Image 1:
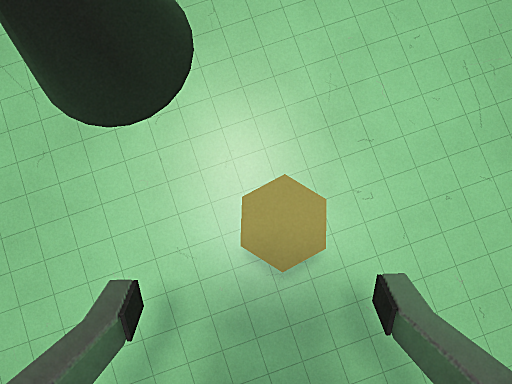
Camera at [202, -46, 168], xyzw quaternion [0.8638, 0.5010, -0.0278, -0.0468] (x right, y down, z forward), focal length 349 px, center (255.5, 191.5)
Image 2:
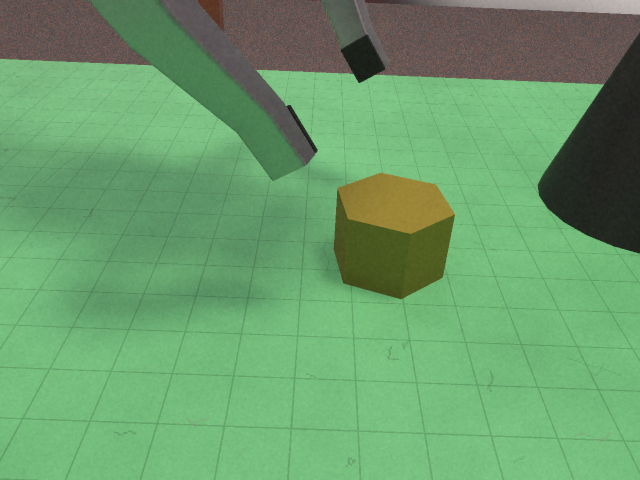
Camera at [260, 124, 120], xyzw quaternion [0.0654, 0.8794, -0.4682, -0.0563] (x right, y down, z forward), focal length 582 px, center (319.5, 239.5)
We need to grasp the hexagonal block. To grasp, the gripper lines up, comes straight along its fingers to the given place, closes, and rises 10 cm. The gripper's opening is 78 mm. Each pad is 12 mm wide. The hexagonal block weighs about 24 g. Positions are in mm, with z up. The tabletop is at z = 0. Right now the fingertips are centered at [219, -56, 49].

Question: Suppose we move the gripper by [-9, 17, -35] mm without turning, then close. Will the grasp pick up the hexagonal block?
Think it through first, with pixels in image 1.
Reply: Open fingertips: [193, 240] and [370, 236]
Their height above the table: 14 mm
Way in: clear.
The fingers overlap it by 17 mm from their tips.
Width at the pads: 34 mm
Once gripped, the pads press on it head-on.
Weight: about 24 g
Center of mass: [281, 223]
The pads can hold that.
Answer: Yes

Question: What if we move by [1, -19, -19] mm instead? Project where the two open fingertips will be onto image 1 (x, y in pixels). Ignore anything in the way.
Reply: [115, 311] and [317, 306]

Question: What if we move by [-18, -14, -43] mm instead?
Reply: [127, 256] and [296, 252]

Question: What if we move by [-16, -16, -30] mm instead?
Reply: [111, 265] and [296, 261]
